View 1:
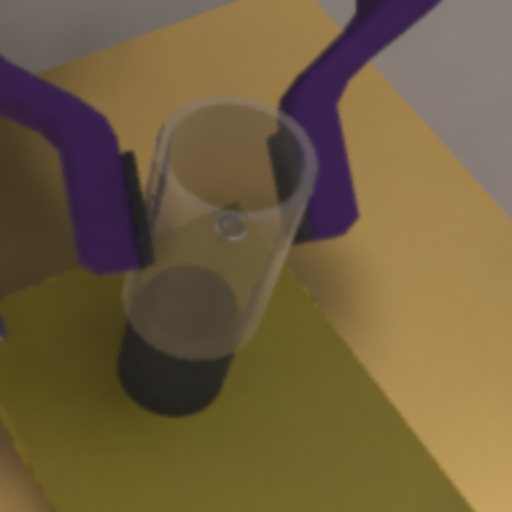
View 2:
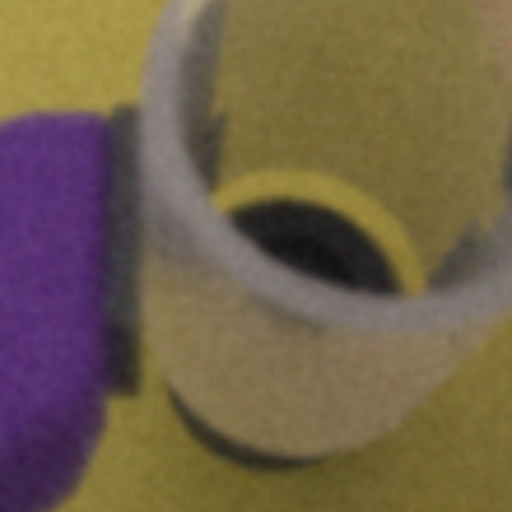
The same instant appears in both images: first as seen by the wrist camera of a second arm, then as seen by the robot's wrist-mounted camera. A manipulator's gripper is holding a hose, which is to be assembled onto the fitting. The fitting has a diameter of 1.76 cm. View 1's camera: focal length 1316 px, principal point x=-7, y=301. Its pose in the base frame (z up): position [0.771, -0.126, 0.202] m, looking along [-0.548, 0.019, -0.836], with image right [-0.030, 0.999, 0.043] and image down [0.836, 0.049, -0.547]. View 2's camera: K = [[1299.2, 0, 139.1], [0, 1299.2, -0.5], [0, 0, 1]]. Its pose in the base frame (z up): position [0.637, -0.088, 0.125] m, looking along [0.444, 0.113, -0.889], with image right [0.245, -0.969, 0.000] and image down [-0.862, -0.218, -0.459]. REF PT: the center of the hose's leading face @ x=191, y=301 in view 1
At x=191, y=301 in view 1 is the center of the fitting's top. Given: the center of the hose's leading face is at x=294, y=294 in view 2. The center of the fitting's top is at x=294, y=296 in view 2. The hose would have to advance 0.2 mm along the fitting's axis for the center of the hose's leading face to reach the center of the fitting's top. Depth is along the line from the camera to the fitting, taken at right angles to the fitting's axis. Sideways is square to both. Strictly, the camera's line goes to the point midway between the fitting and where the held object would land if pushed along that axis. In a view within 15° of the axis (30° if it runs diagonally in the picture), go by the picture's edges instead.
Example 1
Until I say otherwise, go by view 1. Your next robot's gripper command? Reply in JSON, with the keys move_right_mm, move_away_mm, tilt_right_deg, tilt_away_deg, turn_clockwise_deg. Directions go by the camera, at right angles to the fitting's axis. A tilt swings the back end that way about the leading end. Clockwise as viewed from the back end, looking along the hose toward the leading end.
{"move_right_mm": 0.0, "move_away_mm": 0.1, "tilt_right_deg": 0, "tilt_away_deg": 0, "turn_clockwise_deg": 0}
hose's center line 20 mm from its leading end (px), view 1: x=216, y=222
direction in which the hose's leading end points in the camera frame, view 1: [-0.04, 0.55, 0.84]
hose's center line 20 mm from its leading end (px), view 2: x=334, y=200
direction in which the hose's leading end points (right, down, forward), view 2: [0.00, 0.46, 0.89]
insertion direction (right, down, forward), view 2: [0.00, 0.46, 0.89]
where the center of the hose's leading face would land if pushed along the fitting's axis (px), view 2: x=294, y=295
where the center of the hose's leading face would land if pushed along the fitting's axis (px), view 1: x=191, y=302
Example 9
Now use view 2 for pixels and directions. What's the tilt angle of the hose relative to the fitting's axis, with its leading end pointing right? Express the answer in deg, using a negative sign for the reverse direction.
0
